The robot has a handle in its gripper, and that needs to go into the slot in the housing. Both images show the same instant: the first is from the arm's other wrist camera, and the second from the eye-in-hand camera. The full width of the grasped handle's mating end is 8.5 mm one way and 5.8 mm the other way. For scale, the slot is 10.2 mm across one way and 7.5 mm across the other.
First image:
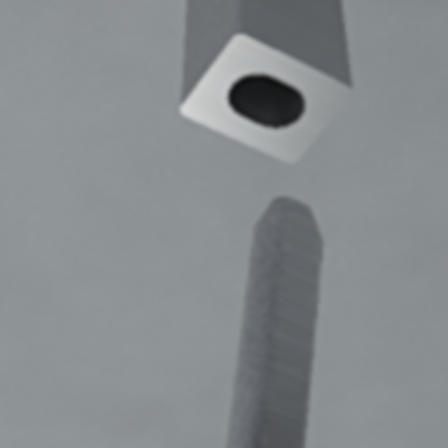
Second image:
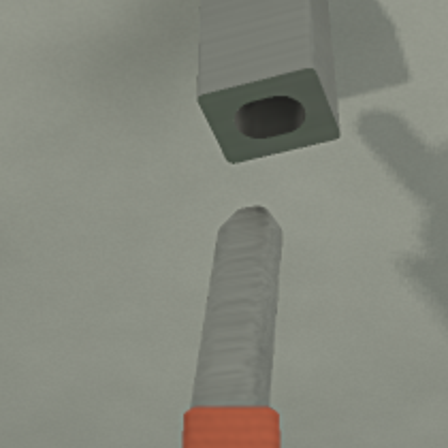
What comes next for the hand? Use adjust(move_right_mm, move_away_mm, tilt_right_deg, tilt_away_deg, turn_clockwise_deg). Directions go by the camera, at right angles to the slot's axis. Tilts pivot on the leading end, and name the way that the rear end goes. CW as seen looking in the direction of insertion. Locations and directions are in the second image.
adjust(2.7, -0.9, 4, 13, -4)
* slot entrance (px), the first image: (266, 101)
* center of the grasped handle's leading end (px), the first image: (291, 208)
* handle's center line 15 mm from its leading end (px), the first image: (279, 321)
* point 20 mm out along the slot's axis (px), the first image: (270, 212)
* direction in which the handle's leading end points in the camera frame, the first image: [0.11, -0.81, 0.58]
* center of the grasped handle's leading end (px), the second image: (252, 217)
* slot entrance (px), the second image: (269, 117)
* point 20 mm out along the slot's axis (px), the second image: (273, 225)
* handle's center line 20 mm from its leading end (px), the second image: (240, 319)
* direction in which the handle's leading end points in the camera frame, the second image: [0.08, -0.50, 0.86]
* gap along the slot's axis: 18 mm
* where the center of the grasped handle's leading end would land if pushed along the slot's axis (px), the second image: (250, 122)
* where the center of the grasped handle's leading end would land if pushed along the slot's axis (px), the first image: (286, 110)
